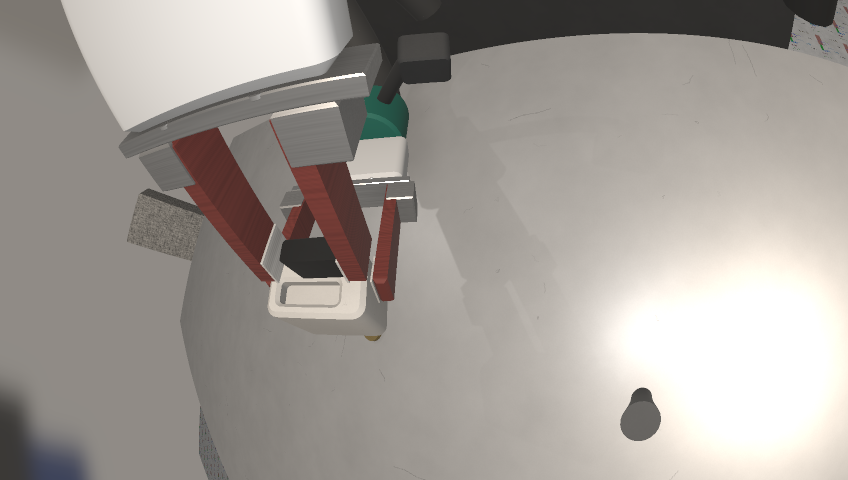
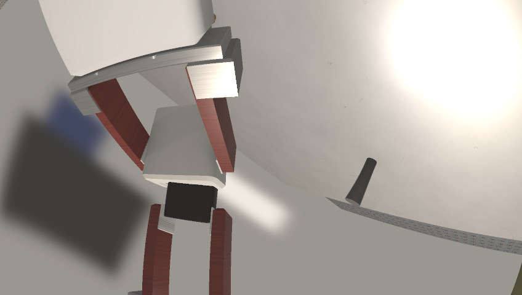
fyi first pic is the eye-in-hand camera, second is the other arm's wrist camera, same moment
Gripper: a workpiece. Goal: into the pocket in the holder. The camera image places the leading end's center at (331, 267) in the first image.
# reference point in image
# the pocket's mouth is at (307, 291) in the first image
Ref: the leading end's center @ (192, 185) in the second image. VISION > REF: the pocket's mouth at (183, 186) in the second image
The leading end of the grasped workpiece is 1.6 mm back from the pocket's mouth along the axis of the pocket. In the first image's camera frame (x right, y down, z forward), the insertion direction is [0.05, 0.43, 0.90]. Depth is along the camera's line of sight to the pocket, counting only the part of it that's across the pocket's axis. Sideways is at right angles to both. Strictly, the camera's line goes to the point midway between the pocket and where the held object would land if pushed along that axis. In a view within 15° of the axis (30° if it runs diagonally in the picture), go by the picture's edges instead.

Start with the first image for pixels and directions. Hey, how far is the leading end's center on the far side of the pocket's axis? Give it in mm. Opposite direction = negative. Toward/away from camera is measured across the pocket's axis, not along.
-3
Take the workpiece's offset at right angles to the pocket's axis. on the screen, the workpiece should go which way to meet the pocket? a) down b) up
a
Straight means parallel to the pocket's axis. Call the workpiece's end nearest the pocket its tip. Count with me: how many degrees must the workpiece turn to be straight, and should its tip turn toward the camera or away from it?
3 degrees, away from the camera.
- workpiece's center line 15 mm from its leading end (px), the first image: (318, 255)
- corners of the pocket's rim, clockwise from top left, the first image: (280, 280), (338, 280), (337, 303), (277, 302)
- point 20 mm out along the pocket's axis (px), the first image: (288, 278)
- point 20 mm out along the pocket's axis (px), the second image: (181, 213)
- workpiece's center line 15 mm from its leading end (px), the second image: (189, 208)
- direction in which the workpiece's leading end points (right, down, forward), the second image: [0.04, -0.93, 0.36]
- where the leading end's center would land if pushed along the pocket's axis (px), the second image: (192, 183)
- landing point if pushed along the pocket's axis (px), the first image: (332, 268)
